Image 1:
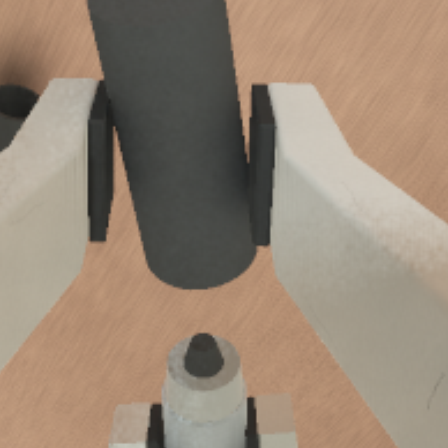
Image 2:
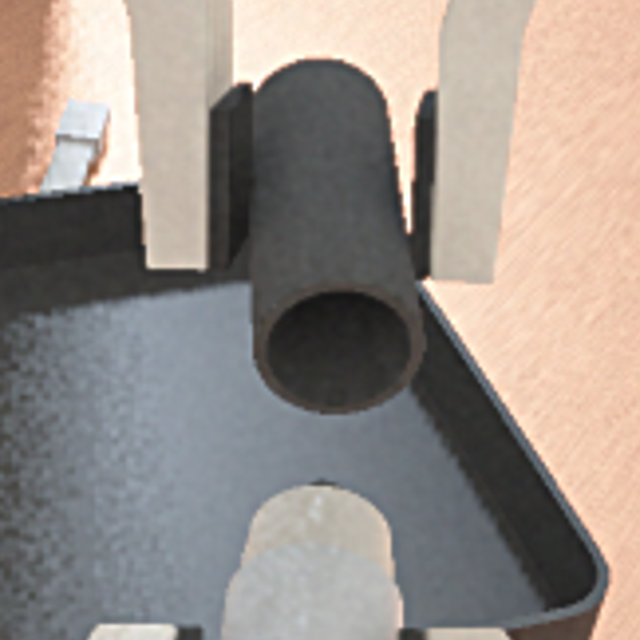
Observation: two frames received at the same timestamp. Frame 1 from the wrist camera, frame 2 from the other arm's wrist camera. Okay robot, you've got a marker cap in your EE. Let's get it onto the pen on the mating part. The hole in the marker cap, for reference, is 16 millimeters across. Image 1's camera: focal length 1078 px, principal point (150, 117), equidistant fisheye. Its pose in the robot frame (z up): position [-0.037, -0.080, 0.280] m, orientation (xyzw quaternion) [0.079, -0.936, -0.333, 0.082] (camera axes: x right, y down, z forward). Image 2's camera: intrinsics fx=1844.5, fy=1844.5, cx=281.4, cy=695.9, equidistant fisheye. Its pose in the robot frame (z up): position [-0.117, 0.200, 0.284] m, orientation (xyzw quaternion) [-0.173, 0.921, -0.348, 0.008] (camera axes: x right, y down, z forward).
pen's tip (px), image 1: (202, 342)
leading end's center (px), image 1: (201, 249)
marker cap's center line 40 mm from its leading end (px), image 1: (166, 54)
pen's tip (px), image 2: (323, 497)
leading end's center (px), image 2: (338, 349)
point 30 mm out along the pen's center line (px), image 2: (338, 321)
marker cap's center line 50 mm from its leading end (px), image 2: (318, 124)
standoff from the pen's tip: 24.7 mm
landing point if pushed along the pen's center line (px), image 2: (326, 498)
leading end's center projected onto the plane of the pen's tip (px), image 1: (204, 342)
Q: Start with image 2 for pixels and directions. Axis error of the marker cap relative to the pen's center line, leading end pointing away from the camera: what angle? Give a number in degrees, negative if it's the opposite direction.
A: -1
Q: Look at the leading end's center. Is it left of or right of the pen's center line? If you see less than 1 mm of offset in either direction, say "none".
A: none
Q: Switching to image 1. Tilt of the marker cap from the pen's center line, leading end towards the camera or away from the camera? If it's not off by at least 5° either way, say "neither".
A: neither
